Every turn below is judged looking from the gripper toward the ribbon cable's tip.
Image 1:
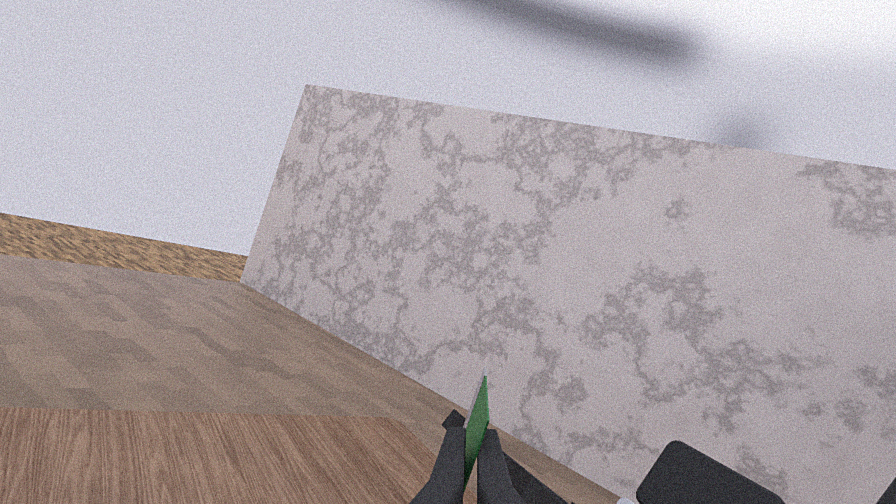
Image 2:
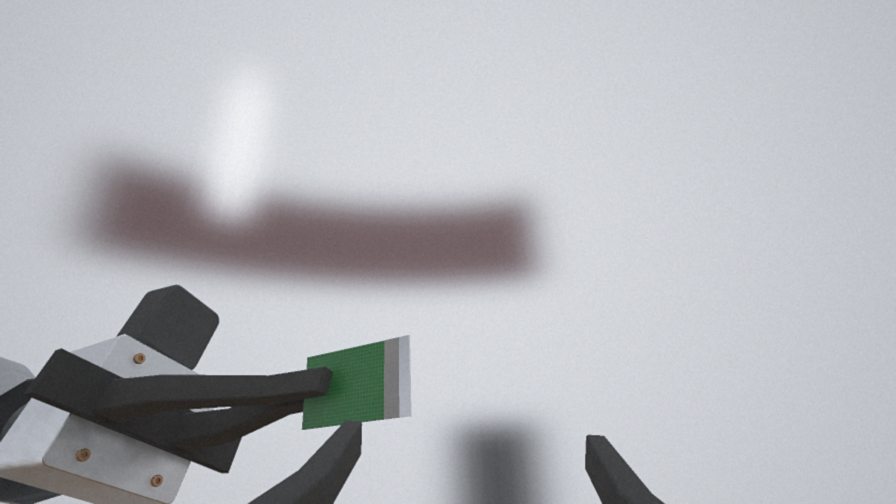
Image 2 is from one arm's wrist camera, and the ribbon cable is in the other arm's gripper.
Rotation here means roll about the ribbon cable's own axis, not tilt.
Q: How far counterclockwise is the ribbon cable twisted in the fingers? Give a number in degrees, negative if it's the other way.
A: -17

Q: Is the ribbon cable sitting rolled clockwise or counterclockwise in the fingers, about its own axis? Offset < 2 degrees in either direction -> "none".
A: Clockwise
